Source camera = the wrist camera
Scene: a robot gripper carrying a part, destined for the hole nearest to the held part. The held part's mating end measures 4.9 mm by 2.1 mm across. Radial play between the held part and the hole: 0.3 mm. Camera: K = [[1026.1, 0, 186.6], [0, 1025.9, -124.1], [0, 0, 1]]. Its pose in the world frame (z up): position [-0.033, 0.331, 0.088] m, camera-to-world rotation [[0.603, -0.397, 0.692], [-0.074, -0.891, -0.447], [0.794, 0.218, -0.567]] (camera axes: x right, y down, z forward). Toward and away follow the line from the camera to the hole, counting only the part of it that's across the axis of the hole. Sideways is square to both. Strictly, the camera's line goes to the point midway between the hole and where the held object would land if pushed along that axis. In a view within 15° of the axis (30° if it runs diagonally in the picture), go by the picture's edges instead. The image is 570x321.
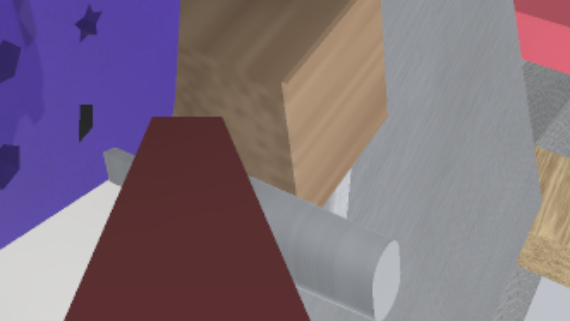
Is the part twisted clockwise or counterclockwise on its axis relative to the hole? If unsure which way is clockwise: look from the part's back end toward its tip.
counterclockwise

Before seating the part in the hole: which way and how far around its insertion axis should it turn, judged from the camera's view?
clockwise 14°

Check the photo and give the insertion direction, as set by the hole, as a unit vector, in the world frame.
[0.00, 0.00, -1.00]

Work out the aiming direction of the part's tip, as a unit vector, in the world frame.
[-0.02, -0.04, -1.00]

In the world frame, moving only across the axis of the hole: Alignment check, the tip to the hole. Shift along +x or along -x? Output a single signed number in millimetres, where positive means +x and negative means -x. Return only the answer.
5

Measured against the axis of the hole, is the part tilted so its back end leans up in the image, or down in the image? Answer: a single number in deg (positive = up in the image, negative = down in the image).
2

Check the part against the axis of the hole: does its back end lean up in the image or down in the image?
up

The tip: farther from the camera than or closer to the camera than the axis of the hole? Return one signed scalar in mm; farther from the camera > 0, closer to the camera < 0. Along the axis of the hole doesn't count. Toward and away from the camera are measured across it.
-4

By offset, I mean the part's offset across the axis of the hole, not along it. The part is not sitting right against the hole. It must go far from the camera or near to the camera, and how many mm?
Far from the camera, by 4 mm.

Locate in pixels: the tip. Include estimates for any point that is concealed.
x=111, y=161

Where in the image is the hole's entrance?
x=86, y=120

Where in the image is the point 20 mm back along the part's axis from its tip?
x=243, y=218

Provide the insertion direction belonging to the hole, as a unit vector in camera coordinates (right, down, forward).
[-0.79, -0.22, 0.57]

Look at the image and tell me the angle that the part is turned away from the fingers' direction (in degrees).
53

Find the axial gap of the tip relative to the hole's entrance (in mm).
9

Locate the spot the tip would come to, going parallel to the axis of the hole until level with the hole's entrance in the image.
x=60, y=136

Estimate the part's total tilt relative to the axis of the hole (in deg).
3
